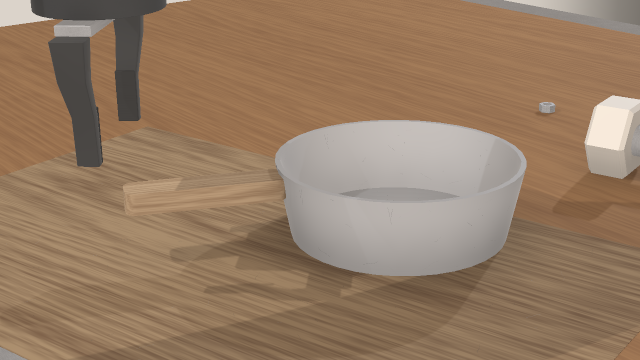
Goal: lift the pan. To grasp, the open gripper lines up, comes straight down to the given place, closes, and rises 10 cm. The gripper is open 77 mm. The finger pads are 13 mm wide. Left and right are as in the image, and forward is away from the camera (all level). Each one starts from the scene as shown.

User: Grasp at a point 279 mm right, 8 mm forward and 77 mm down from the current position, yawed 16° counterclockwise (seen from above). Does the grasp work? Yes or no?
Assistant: No

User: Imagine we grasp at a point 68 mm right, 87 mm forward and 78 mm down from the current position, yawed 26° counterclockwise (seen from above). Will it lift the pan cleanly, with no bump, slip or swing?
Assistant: No.

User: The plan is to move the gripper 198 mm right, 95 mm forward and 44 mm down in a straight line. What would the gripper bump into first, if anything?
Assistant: The pan

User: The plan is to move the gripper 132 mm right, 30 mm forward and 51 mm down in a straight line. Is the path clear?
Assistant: No.

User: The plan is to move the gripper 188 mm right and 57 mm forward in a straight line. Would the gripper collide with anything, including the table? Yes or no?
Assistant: No

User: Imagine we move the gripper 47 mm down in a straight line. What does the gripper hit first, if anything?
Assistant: Nothing
